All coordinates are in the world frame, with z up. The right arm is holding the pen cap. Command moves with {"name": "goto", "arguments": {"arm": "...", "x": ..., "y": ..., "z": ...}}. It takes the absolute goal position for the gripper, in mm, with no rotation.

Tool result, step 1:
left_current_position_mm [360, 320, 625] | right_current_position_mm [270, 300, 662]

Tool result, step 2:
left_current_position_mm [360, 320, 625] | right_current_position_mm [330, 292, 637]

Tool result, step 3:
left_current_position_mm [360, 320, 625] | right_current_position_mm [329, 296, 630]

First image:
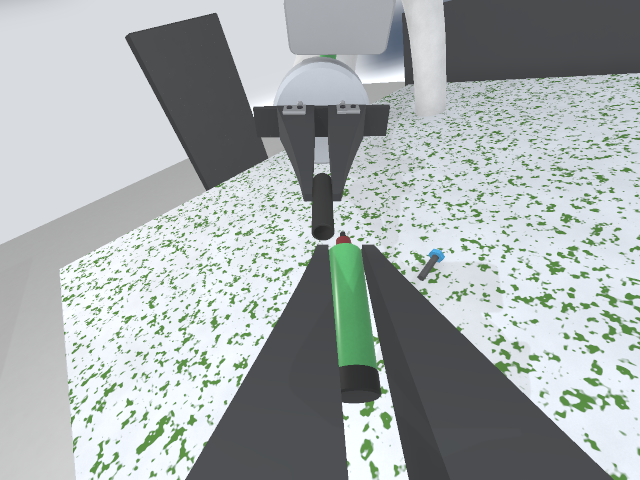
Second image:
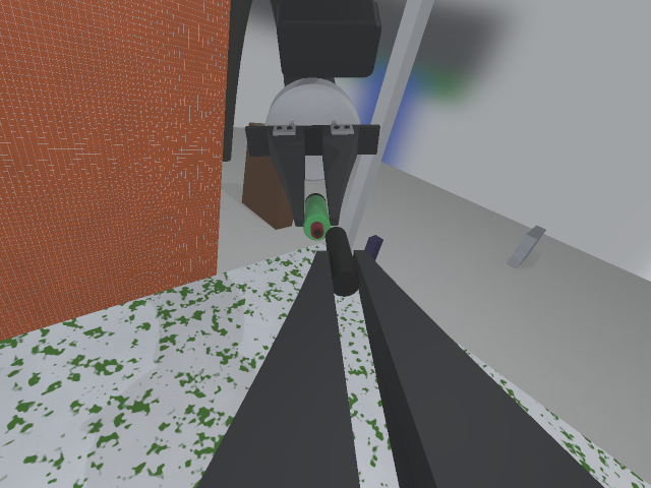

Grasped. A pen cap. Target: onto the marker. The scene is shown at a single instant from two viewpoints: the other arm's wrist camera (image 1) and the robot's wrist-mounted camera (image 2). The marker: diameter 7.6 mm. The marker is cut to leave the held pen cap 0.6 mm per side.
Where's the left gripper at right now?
[360, 320, 625]
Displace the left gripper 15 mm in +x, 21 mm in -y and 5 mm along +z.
{"name": "goto", "arguments": {"arm": "left", "x": 375, "y": 299, "z": 630}}
